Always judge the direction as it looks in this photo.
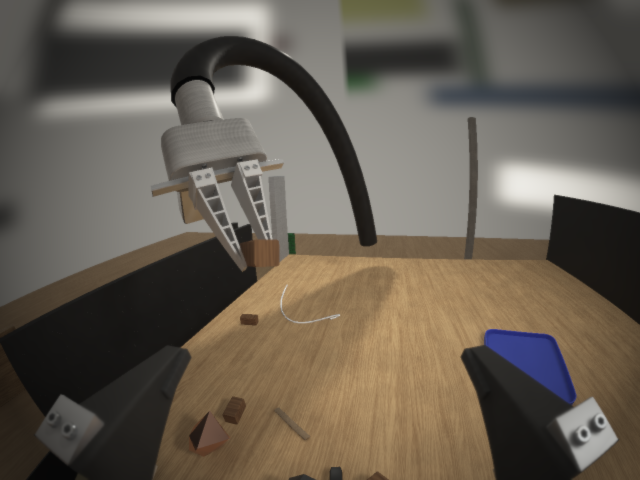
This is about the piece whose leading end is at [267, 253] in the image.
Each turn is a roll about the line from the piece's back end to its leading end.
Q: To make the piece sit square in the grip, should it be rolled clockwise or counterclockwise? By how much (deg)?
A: counterclockwise, 17.6°
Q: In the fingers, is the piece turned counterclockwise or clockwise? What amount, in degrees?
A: clockwise, 17.6°
